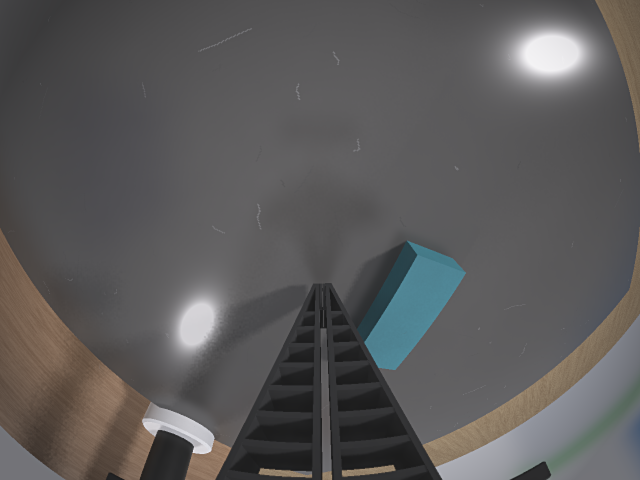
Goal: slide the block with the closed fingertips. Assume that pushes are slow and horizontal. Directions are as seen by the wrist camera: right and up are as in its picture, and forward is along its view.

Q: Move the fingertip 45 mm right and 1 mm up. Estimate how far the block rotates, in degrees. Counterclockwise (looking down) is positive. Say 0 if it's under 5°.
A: -26

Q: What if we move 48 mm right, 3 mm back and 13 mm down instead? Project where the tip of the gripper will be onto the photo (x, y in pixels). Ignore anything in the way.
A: (416, 316)

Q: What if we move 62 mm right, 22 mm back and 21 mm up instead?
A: (463, 250)

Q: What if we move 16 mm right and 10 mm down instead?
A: (354, 311)

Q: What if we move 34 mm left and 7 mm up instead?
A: (254, 277)

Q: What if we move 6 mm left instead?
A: (310, 292)
